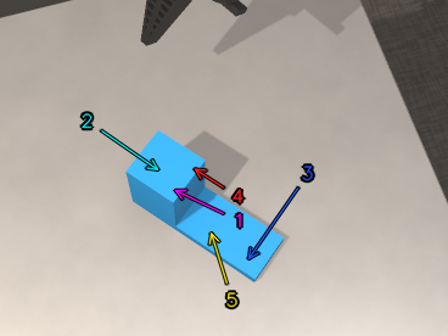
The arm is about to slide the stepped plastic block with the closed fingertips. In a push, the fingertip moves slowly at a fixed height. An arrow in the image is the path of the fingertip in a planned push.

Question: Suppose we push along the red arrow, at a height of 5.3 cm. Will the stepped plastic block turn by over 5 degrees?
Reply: Yes.
